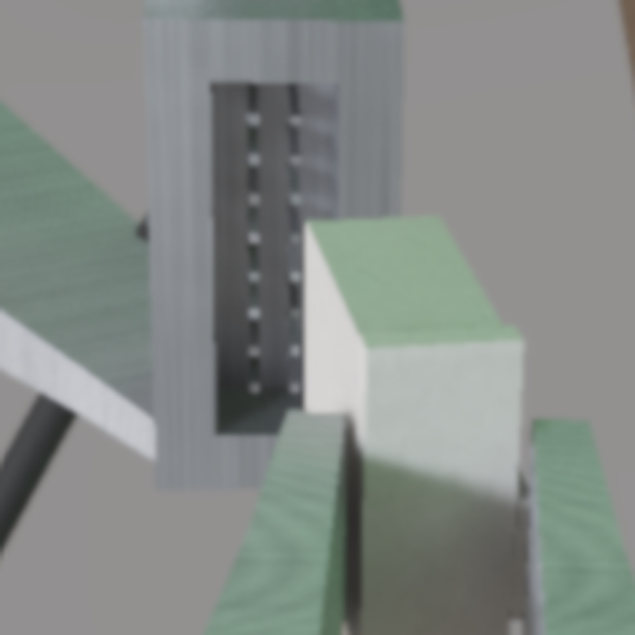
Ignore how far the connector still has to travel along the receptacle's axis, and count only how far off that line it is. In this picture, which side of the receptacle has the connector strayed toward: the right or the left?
It has strayed toward the right.

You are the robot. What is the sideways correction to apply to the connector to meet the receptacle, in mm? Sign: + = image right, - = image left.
-5 mm

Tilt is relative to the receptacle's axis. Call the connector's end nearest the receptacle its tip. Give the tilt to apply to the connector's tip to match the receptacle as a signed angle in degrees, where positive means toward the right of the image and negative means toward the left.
+7°

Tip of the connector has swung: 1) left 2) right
1

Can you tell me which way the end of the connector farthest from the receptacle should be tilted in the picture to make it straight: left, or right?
Left

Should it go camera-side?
Yes.

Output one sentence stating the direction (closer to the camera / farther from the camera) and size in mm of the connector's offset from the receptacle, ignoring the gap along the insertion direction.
The connector is 1 mm farther from the camera.

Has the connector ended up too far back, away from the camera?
Yes
